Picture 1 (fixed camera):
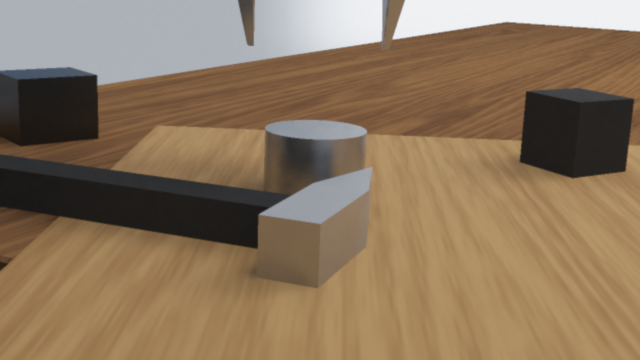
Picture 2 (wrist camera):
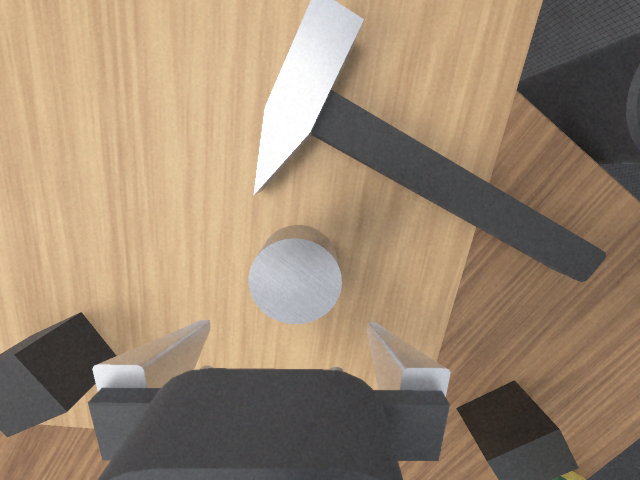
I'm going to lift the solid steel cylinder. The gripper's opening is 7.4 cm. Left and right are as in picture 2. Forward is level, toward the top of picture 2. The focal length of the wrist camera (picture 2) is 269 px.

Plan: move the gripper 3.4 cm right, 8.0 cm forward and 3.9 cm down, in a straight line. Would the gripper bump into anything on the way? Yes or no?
No
